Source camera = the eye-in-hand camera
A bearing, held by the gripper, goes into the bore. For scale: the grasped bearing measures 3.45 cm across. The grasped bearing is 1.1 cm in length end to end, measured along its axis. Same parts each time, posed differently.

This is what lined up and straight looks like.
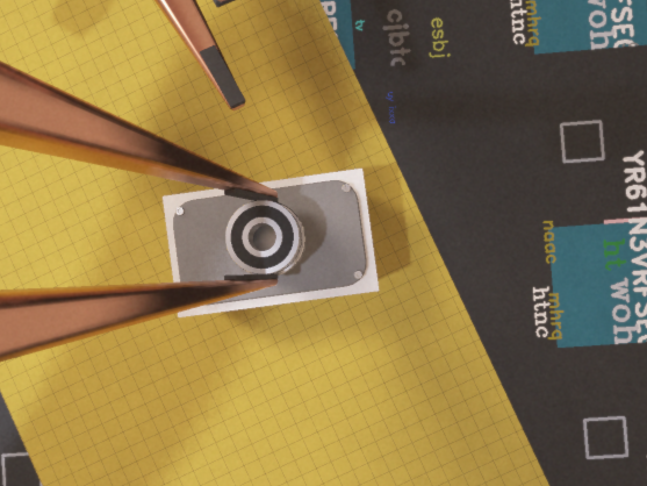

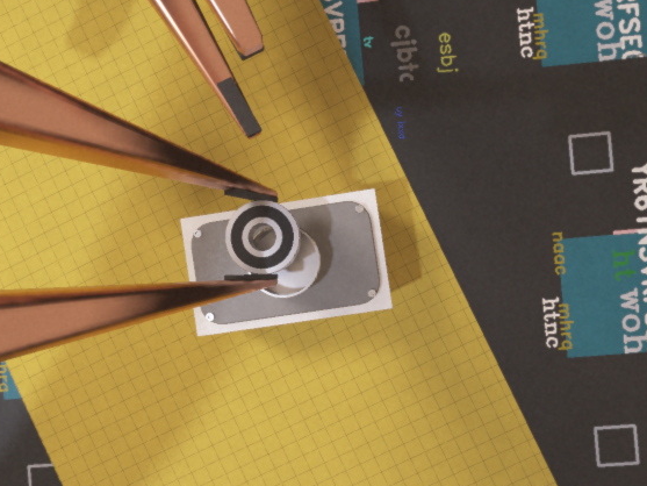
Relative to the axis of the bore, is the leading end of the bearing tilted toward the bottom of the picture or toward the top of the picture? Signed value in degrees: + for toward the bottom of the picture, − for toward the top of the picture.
0.5

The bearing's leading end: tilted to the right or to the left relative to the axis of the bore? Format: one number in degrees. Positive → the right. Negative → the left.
-0.7

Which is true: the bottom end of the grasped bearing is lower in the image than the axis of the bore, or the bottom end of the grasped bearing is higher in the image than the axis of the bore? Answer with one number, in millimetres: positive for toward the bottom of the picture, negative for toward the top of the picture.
-10.9
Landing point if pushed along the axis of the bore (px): [268, 239]

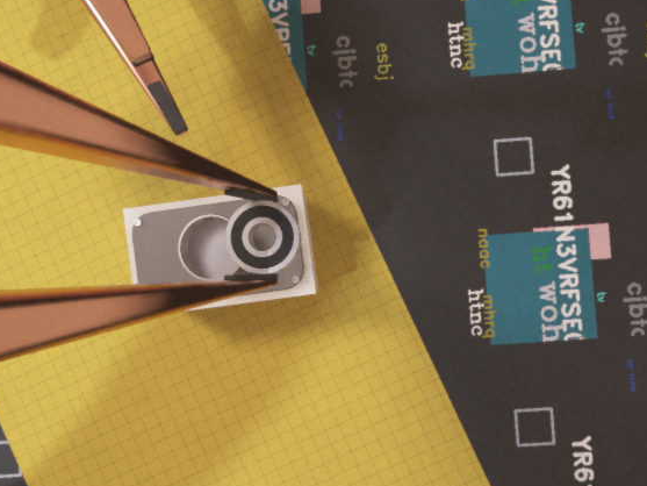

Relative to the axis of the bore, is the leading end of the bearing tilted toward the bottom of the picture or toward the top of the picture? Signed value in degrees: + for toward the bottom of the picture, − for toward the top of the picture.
0.0

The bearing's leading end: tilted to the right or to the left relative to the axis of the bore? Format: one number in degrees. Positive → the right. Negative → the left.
0.0

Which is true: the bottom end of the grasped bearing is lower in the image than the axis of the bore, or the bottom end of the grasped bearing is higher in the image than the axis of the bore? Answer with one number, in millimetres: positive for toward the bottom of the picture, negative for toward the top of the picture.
-3.3
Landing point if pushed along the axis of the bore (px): [273, 241]

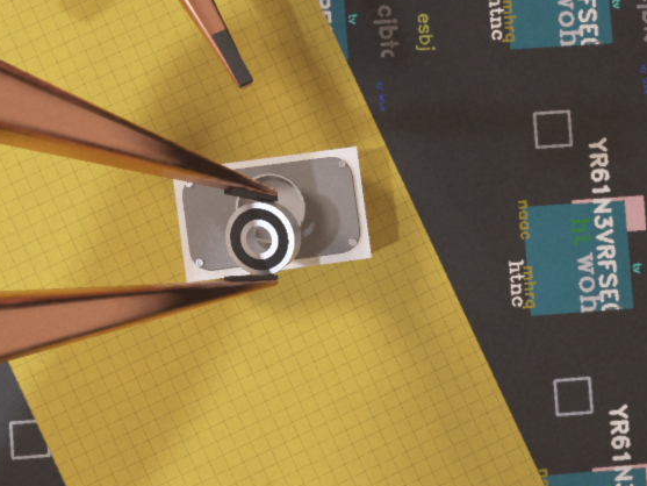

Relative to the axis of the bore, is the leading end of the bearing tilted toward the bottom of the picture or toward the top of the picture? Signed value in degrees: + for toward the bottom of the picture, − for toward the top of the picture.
-12.9

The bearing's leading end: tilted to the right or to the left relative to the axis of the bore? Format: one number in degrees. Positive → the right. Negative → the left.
14.2

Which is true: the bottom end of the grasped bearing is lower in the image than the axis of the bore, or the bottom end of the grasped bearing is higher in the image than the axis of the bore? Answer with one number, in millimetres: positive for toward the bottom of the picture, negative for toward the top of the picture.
16.9
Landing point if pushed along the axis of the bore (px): [271, 238]

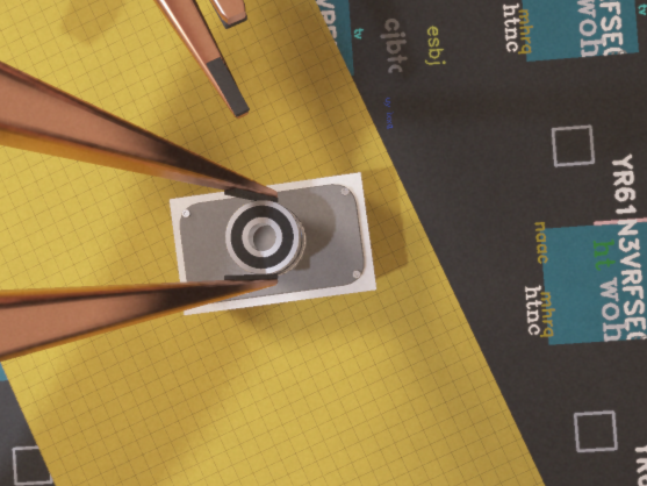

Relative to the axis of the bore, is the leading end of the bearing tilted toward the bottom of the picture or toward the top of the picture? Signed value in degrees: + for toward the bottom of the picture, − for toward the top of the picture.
0.0

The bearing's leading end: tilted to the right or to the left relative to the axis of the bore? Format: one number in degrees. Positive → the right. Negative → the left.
0.3

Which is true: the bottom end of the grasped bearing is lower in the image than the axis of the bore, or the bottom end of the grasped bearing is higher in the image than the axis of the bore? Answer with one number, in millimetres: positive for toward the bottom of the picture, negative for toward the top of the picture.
0.0
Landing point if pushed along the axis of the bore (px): [269, 240]

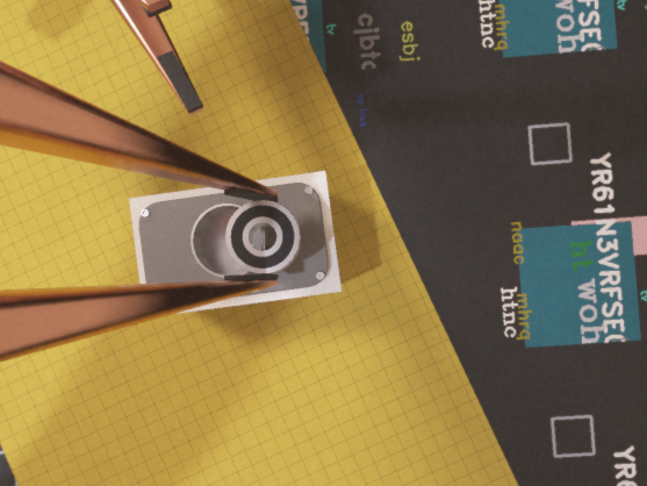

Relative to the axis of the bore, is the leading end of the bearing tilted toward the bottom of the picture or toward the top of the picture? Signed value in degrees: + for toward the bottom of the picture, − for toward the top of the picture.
1.8

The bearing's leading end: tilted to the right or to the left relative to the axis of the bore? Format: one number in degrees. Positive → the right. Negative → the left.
-1.5

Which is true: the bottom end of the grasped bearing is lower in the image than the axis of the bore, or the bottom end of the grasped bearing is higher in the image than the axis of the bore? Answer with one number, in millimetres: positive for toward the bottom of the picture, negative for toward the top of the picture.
-0.4
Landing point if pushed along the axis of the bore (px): [267, 239]

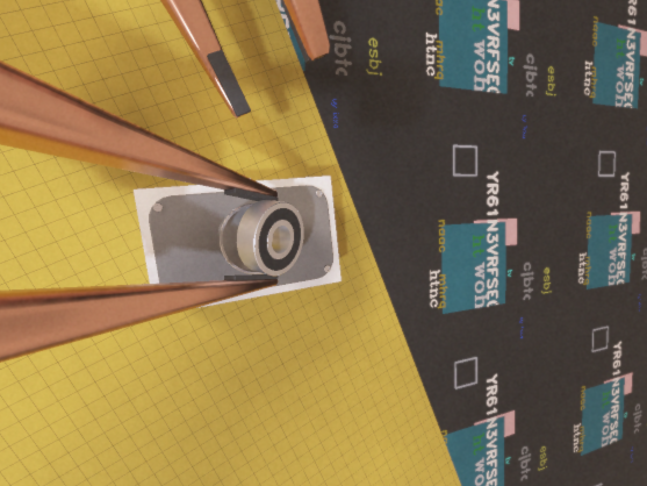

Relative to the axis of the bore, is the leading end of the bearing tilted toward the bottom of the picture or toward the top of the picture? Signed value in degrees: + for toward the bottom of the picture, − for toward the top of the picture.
-8.3

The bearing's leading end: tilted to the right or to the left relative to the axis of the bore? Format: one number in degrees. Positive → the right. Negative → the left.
-33.6

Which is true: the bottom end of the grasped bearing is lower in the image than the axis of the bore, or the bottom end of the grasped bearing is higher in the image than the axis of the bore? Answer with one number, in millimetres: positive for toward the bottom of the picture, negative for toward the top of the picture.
-2.1
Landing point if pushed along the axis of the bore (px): [256, 235]

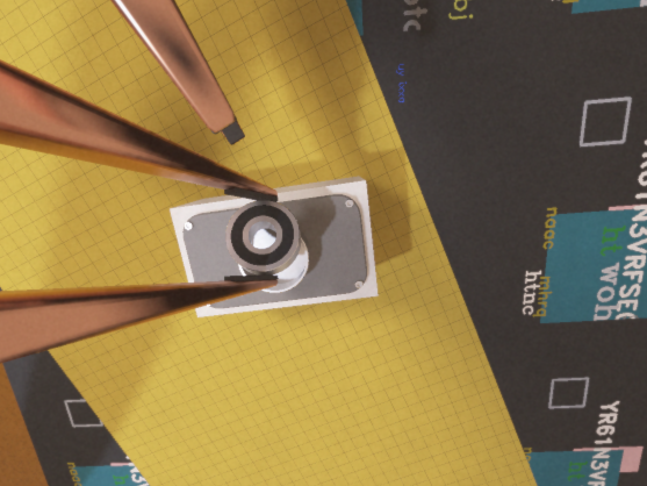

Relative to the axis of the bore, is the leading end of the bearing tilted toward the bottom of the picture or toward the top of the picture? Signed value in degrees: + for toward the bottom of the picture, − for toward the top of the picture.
28.9

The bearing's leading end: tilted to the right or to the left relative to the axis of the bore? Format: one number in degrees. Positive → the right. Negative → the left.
-1.5

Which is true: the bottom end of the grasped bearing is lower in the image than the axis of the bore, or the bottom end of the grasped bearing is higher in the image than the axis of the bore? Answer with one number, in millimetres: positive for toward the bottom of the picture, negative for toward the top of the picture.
-11.7
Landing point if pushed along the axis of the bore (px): [269, 237]
